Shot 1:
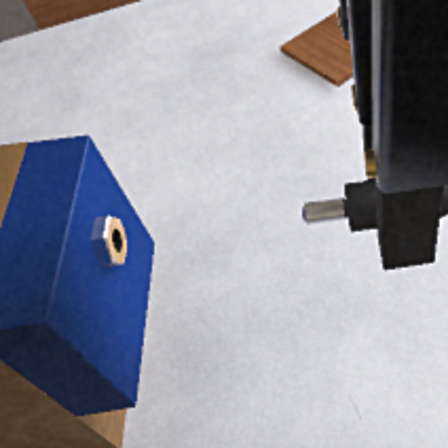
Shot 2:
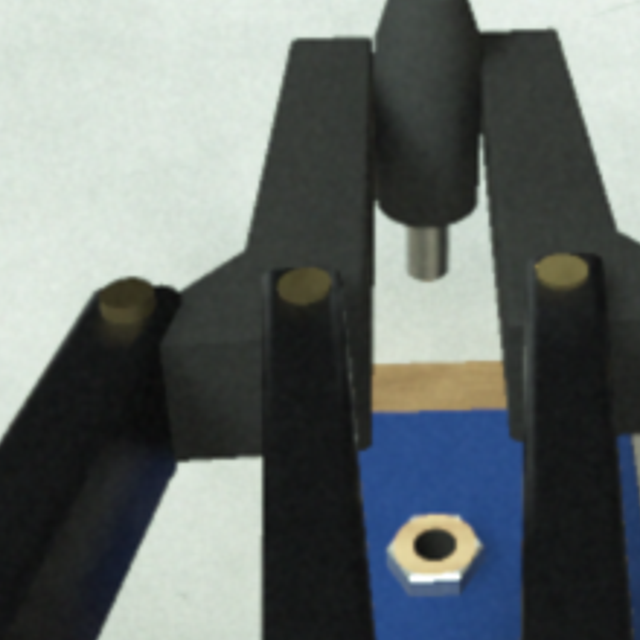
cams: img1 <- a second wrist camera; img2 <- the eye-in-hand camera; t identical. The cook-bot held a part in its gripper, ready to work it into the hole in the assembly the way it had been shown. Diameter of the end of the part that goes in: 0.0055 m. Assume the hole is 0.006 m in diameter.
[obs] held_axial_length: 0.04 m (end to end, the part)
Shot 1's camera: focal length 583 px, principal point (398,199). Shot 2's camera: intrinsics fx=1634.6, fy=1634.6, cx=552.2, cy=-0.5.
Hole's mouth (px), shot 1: (117,240)
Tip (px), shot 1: (303,214)
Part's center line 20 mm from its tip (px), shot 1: (383,203)
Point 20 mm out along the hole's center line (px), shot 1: (201,228)
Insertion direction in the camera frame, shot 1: [-0.99, 0.14, -0.09]
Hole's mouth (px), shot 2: (435,545)
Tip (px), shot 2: (427,272)
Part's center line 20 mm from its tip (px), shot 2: (427,133)
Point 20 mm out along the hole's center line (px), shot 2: (431,429)
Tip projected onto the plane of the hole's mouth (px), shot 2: (435,544)
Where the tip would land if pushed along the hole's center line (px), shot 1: (117,240)
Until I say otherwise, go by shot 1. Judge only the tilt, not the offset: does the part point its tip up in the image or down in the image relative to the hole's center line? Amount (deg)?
0°
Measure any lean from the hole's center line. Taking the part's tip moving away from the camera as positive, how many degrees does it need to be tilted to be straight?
-2°
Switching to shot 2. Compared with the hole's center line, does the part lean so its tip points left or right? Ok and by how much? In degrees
Left, 1°
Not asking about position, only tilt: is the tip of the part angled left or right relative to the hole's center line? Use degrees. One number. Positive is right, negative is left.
-1
